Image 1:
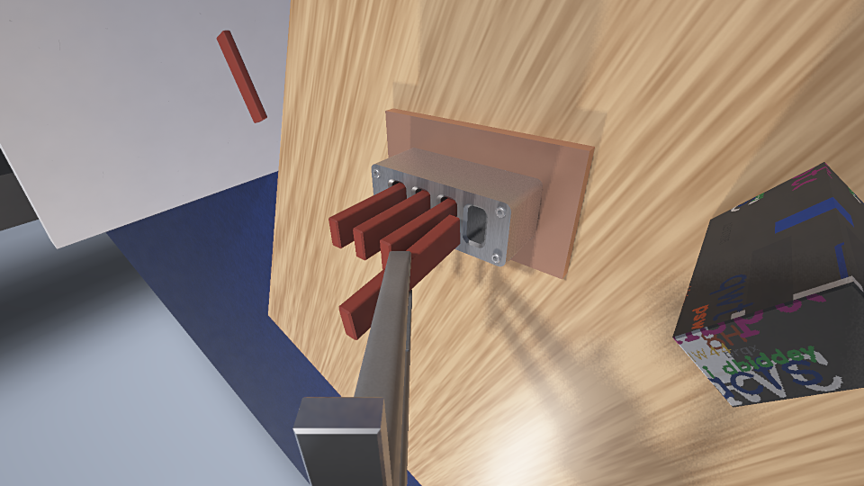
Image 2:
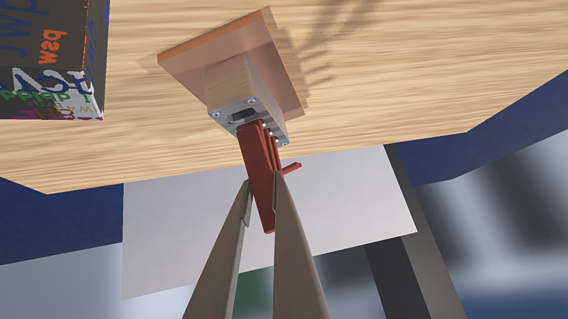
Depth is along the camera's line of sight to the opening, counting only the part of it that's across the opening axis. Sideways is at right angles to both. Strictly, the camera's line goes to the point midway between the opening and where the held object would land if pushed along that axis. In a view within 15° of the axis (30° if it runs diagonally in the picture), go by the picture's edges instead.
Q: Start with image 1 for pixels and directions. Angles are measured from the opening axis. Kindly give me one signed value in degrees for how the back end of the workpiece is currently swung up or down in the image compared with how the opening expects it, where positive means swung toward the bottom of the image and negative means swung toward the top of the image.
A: +4.1°

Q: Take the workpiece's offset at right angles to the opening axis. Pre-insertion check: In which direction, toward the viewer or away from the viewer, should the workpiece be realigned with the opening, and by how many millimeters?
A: Toward the viewer, 4.6 mm

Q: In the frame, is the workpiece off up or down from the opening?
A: up

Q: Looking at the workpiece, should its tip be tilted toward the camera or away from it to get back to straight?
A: away

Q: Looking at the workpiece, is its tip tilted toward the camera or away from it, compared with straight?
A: toward
